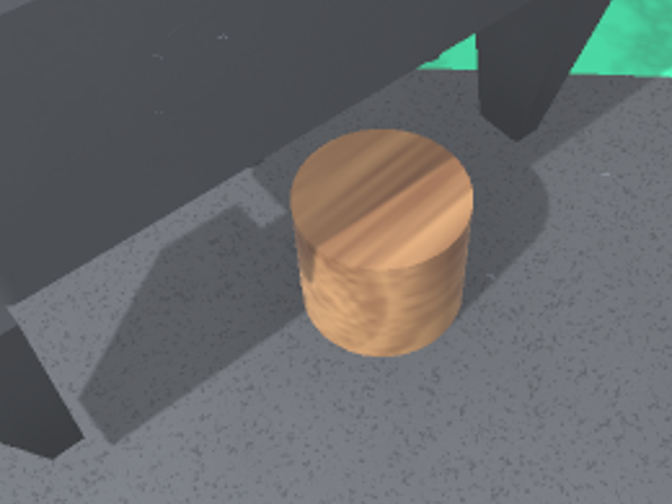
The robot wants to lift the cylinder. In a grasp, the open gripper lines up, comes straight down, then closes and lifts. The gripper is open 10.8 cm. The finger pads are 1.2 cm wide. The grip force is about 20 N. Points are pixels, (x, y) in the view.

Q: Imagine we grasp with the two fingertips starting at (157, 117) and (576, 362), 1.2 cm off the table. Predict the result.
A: It's held firmly, and lifts cleanly.
